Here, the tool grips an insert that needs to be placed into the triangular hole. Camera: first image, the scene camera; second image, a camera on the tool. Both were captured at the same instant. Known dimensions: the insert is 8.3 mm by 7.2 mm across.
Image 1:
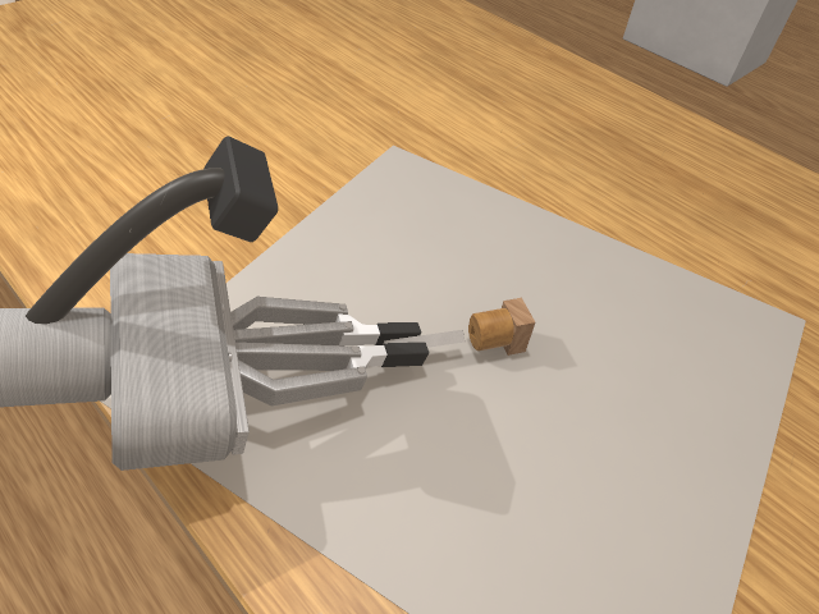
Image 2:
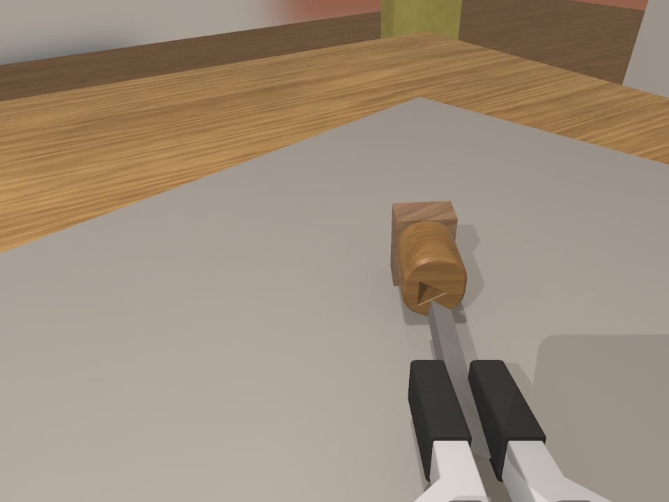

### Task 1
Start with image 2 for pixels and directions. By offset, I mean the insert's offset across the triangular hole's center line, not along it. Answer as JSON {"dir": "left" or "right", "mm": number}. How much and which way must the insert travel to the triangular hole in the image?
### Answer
{"dir": "left", "mm": 1.6}

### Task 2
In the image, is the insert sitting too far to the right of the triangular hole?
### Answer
Yes

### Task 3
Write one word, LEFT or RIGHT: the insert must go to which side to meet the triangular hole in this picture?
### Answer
LEFT

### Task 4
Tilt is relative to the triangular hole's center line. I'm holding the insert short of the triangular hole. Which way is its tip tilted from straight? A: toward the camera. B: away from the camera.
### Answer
B
